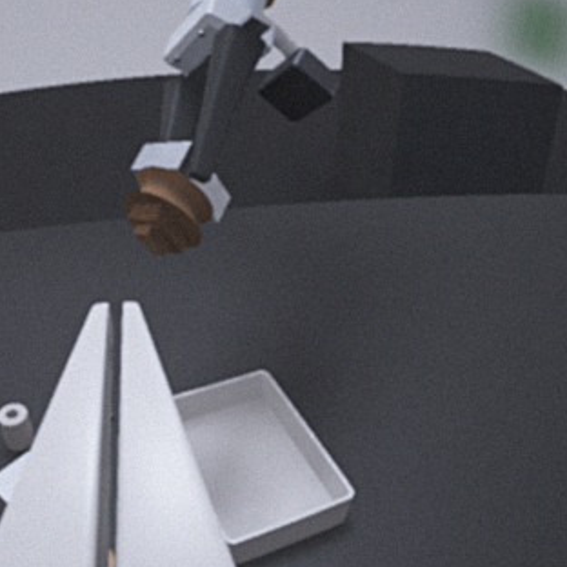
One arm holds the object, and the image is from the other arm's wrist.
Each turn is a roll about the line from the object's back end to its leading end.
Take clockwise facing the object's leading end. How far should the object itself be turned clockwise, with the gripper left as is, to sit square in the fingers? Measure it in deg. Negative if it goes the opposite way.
-28.3

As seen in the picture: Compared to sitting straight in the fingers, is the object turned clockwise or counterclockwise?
clockwise
